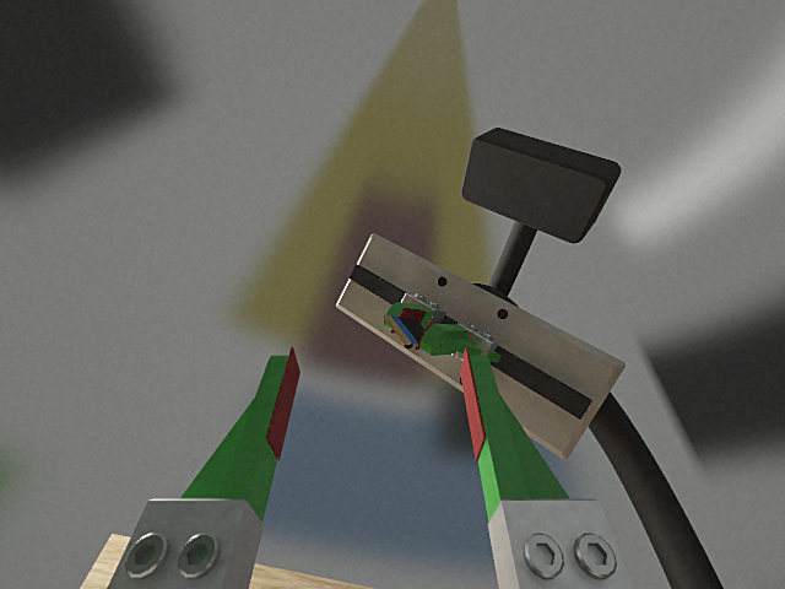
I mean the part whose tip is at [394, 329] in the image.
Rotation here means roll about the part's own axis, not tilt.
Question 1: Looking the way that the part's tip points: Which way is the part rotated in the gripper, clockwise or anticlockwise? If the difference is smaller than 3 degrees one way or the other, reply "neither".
Anticlockwise
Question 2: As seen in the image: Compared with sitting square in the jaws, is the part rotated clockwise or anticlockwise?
Clockwise
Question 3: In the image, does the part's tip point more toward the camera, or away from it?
Toward
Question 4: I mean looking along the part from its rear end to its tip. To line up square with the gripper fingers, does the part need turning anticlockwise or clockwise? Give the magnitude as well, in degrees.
18.9 degrees clockwise
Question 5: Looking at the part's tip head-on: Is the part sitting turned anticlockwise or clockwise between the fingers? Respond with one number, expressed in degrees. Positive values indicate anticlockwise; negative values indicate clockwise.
-18.9
